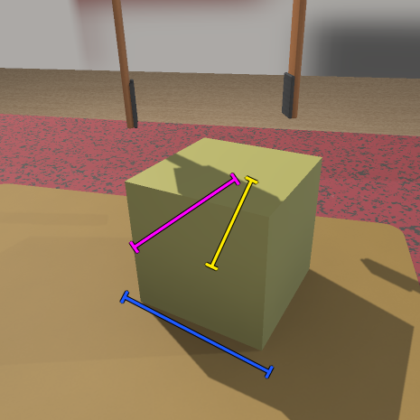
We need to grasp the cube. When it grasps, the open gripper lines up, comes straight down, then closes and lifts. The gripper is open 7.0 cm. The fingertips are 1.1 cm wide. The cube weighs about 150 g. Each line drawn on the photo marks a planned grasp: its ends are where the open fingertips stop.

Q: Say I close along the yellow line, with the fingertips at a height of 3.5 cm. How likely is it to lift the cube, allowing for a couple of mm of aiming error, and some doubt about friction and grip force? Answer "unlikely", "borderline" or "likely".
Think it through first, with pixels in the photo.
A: Open fingertips: (211, 266) and (251, 180)
Way in: clear.
The fingers overlap it by 2.0 cm from their tips.
Width at the pads: 5.8 cm
Once gripped, the pads press on it about 15° from head-on.
Weight: about 150 g
Center of mass: (229, 230), 0.2 cm horizontally from the middle of where it's gripped
The pads can hold that.
Answer: likely
